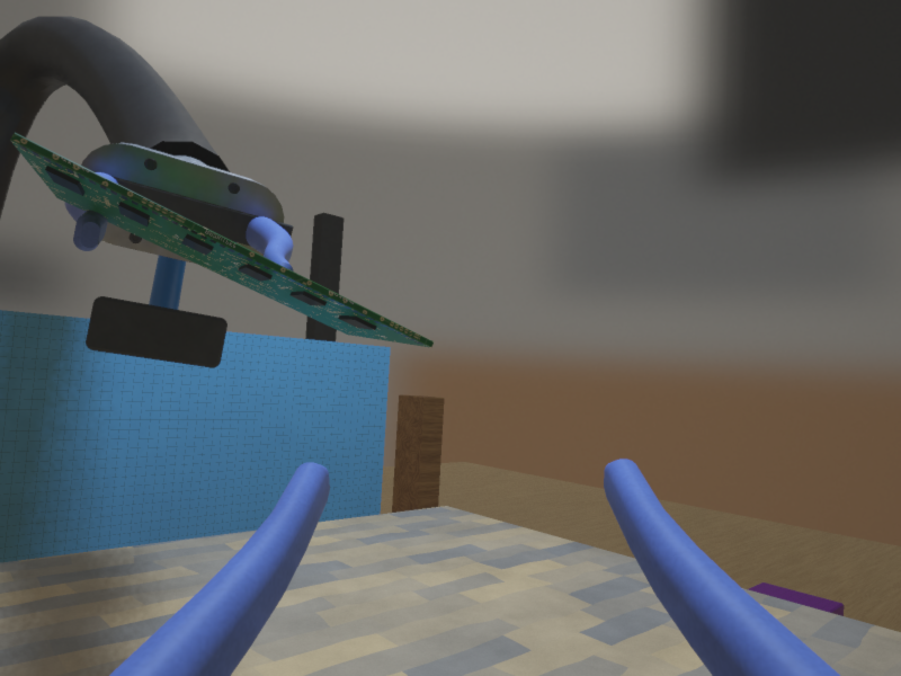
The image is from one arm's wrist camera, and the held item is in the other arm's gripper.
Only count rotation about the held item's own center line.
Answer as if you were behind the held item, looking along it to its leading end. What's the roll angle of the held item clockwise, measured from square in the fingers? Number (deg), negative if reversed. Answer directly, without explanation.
-13
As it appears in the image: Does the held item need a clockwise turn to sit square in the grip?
No
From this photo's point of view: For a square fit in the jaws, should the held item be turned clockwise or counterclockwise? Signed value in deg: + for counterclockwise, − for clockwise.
+13
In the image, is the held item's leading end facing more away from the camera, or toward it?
Toward
